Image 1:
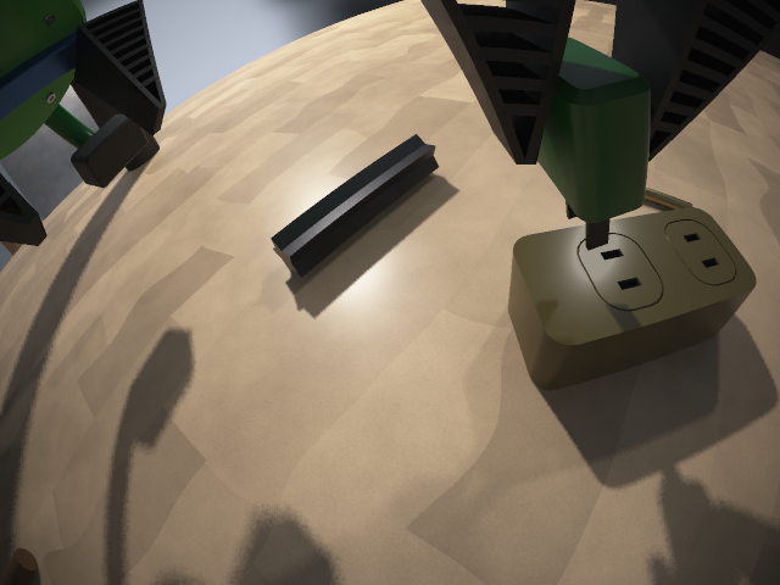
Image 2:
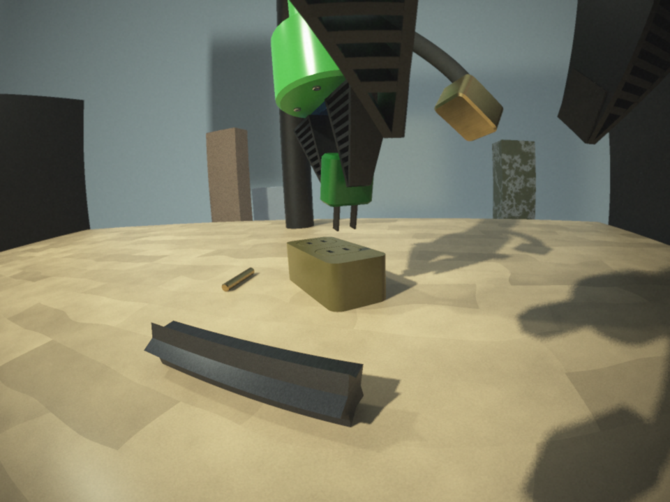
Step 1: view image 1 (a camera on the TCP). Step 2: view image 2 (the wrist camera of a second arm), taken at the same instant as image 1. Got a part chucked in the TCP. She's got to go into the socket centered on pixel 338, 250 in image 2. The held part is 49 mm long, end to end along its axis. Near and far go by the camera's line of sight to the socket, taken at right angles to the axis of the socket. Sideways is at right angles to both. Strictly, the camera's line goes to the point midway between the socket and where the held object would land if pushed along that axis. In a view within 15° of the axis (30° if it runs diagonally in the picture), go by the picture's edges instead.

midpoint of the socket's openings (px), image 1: [620, 268]
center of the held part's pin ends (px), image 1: [586, 230]
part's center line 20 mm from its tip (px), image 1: [585, 173]
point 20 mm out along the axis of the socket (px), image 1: [638, 221]
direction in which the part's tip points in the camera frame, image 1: [0.40, 0.55, 0.73]
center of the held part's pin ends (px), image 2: [344, 229]
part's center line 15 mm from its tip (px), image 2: [345, 207]
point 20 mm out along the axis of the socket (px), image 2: [336, 222]
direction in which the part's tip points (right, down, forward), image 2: [-0.05, 0.92, 0.39]
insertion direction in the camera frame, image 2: [0.05, 0.97, 0.22]
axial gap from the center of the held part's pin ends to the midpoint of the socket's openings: 17.5 mm
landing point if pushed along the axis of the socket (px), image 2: [345, 254]
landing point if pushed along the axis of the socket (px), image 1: [575, 271]

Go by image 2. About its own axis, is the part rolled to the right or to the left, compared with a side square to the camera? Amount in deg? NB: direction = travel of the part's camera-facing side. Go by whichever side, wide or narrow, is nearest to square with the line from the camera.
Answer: 29 degrees right

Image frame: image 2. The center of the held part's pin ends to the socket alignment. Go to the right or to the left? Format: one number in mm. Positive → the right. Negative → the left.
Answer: -4.9

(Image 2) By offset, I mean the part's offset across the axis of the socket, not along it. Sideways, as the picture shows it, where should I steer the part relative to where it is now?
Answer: Further left

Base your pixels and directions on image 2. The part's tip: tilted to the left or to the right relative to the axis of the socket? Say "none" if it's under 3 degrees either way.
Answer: left

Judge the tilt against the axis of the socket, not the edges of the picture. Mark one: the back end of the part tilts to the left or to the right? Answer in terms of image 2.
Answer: right

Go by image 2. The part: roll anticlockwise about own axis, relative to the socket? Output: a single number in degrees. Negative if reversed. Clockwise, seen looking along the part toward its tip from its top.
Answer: 0

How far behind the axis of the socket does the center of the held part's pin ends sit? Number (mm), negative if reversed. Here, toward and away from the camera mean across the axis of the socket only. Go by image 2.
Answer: -15.4

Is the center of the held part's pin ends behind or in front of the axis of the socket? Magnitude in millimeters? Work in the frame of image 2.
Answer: 15.4 mm in front

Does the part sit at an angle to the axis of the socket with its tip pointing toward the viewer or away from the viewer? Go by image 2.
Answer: away
